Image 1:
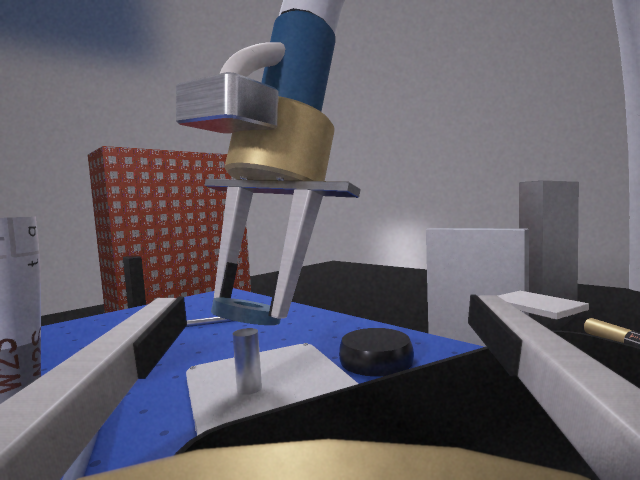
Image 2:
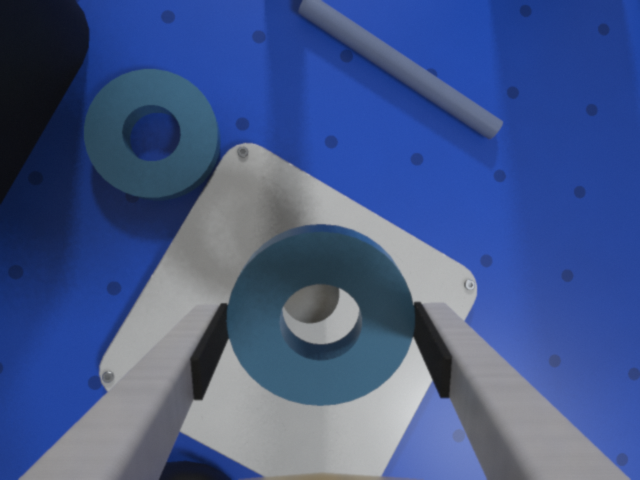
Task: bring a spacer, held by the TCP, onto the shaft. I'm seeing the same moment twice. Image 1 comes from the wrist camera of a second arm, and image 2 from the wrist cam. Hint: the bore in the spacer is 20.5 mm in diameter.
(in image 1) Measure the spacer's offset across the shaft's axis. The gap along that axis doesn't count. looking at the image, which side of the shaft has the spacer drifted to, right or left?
right
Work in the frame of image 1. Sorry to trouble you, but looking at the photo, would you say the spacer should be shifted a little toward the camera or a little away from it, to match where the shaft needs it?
toward
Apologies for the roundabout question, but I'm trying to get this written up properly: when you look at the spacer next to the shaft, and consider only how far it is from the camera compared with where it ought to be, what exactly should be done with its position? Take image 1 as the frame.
Move it closer to the camera
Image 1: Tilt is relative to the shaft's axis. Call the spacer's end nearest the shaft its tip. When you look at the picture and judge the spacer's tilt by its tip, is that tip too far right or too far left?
The tip is too far left.
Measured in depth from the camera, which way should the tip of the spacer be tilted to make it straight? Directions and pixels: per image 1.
Away from the camera
